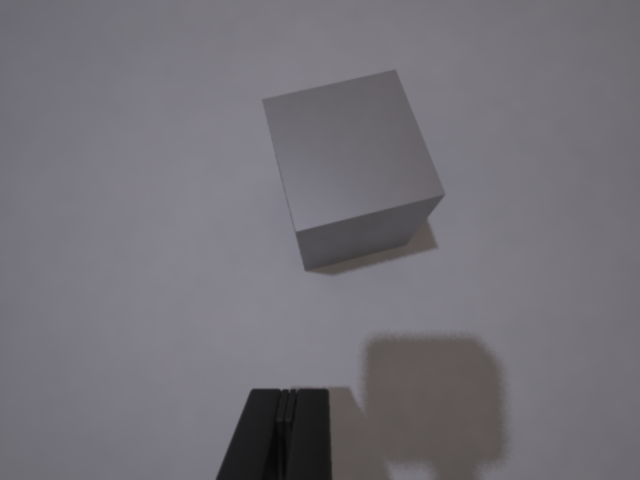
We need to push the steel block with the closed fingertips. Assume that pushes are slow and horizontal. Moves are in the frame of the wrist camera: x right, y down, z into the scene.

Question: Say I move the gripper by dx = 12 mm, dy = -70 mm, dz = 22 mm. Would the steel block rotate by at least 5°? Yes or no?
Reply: Yes
